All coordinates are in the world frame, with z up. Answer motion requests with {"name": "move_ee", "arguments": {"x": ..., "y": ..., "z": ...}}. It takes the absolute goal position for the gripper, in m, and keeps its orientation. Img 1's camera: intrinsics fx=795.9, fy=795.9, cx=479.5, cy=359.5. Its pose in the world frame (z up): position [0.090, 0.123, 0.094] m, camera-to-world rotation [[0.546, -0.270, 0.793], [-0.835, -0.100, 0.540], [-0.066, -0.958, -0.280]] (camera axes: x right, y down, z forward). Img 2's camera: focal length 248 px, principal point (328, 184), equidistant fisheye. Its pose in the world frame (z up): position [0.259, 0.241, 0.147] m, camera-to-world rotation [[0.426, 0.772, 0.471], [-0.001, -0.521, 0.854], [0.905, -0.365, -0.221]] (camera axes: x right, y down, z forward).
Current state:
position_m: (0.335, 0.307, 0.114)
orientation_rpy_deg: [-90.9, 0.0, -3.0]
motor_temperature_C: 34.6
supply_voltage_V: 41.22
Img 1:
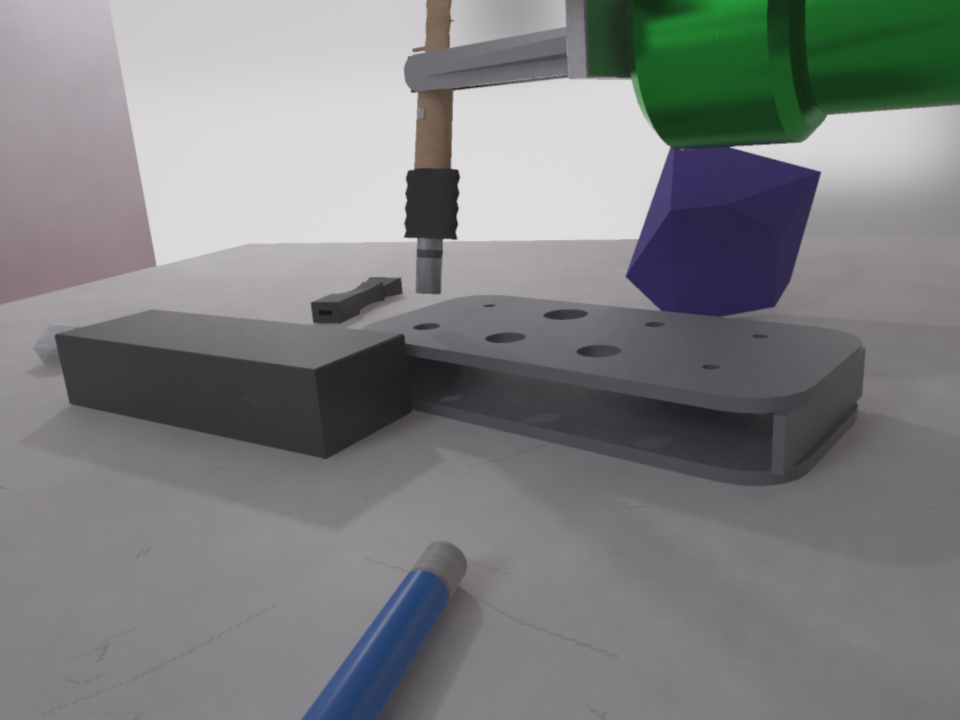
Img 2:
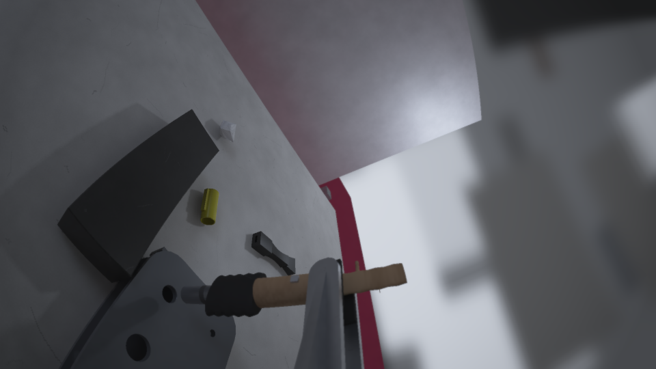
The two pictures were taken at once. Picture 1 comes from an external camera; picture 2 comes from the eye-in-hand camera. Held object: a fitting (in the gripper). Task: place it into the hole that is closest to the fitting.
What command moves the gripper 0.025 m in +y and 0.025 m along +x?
{"name": "move_ee", "arguments": {"x": 0.360, "y": 0.332, "z": 0.114}}
